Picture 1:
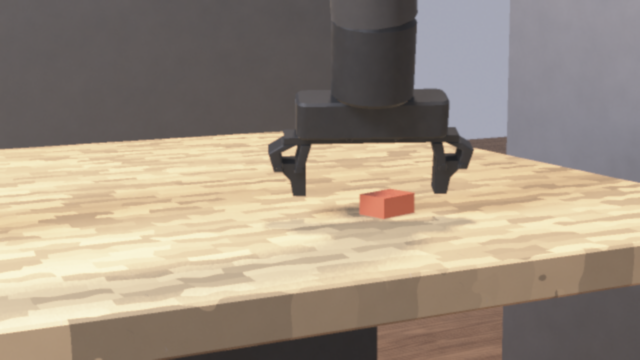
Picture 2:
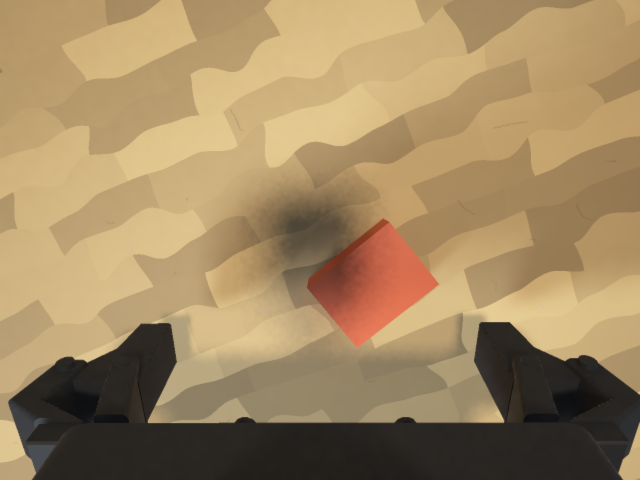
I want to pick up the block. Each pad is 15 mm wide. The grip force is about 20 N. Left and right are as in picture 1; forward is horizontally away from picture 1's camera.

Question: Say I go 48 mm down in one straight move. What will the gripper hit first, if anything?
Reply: The table
